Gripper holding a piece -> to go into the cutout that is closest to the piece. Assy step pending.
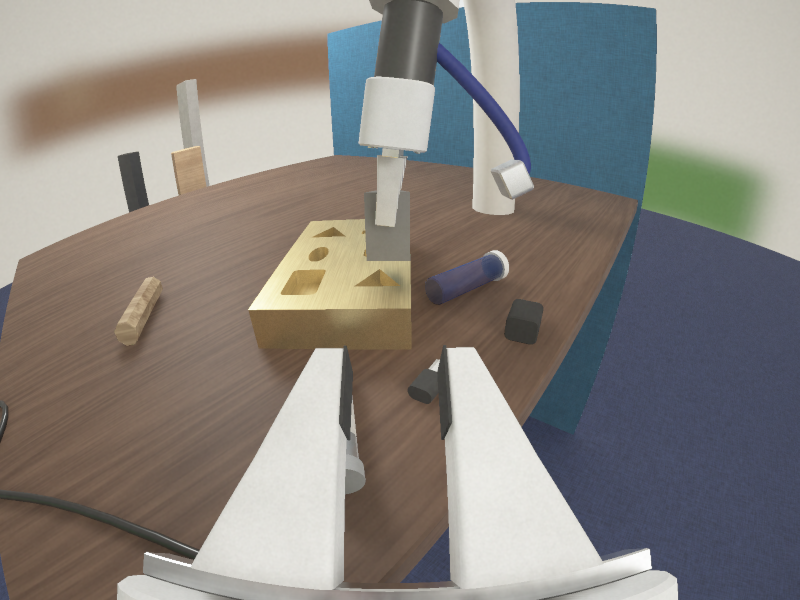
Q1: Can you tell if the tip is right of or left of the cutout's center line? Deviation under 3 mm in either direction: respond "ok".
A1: right

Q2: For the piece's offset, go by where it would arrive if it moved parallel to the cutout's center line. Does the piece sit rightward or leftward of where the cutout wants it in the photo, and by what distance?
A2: Rightward, 11 mm

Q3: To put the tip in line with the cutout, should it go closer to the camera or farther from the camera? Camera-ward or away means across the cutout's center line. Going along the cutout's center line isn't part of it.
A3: closer

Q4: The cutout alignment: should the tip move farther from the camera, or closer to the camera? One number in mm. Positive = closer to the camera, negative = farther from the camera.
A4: 18

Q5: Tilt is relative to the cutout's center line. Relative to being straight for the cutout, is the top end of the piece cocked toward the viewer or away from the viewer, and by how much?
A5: Away from the viewer, 7°

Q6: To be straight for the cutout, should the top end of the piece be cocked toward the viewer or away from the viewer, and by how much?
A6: Toward the viewer, 7°

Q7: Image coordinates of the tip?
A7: (389, 257)

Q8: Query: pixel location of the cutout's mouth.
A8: (377, 280)

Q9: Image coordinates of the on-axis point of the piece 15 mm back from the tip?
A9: (388, 240)

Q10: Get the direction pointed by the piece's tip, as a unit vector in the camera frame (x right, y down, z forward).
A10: [0.01, 0.92, 0.39]

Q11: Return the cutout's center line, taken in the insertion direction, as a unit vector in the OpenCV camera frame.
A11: [0.02, 0.87, 0.50]

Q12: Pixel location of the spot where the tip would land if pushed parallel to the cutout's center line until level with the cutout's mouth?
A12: (389, 270)

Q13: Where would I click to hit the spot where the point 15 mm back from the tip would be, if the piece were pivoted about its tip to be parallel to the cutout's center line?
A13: (388, 241)
